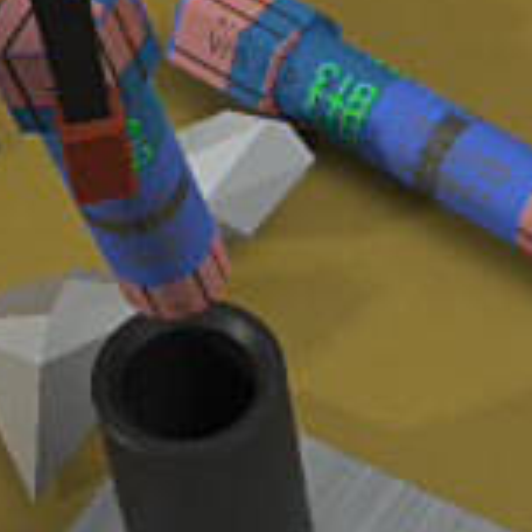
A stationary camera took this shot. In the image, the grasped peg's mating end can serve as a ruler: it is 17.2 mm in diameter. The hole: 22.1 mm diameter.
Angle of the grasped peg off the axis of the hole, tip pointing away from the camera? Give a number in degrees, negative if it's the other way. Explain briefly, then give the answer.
Tip at [173, 267]
20 mm back along its center line: [146, 213]
If it were straight, that would be at [156, 188]
The difference has a component of 20.4 px towards the camera
At about 5.32 px/mm, that's 20.4 / 5.32 = 3.8 mm
Its top leans asin(3.8 / 20) = 11° that way, so its tip points away from the camera
=> 11
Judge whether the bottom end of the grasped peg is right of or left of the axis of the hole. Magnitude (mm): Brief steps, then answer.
Tip at [173, 267], hole at [187, 375]
Gap along the axis ≈ 28.8 mm
Pushed straight in, it lands at [195, 374]
Its miss has a component of 7.6 px right
Scale that way ≈ 6.31 px/mm
Offset = 7.6 / 6.31 = 1.2 mm
=> Right, 1.2 mm
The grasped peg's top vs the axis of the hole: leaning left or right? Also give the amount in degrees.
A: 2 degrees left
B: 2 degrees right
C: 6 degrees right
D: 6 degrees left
D
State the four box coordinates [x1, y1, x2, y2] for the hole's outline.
[118, 319, 256, 432]
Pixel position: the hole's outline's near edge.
[199, 431]
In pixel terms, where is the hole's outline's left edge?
[119, 389]
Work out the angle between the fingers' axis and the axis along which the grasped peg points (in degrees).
13 degrees
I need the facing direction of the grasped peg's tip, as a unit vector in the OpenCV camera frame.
[0.08, 0.39, 0.92]
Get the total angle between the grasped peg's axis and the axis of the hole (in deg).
13 degrees
